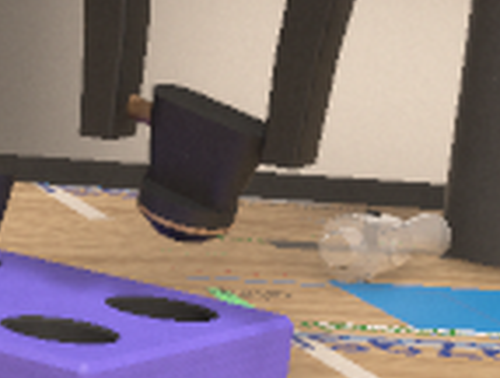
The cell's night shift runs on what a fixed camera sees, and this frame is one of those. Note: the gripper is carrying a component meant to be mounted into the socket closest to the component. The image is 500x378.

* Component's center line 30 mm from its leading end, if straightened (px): (195, 104)
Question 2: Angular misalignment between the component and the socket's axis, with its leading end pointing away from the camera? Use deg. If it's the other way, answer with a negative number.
12
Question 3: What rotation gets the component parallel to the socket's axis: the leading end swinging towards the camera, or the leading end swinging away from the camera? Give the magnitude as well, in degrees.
Towards, 12°
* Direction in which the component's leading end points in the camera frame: [-0.18, 0.91, 0.37]
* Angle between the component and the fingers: 15°
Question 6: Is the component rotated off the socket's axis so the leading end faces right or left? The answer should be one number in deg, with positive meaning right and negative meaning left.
-8
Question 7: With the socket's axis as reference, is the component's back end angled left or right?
Right
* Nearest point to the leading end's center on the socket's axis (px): (171, 234)
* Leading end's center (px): (179, 231)
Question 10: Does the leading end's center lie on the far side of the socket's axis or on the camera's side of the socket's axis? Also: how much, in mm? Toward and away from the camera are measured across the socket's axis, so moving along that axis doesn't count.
Hard to tell from this view: somewhere between 3.0 mm to the far side and 20.0 mm to the far side. I'd look again from closer, or from another side.
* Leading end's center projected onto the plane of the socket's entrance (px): (170, 305)
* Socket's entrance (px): (161, 308)
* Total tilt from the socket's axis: 14°
